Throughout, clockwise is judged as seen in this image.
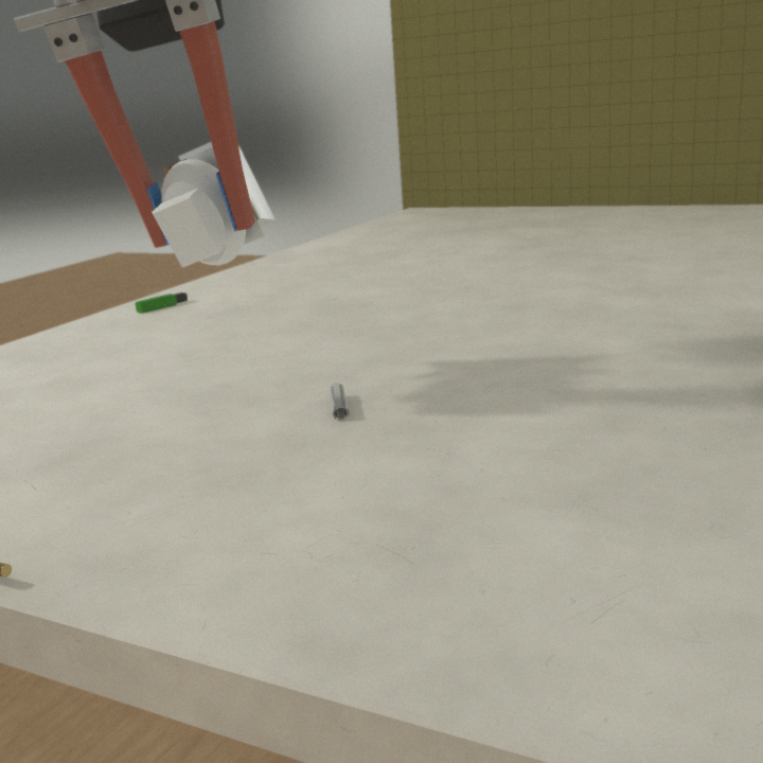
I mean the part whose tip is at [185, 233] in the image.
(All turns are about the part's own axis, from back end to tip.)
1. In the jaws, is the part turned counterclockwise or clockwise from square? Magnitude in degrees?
Counterclockwise, 10 deg
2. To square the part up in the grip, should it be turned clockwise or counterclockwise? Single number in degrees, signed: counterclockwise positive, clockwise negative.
-10
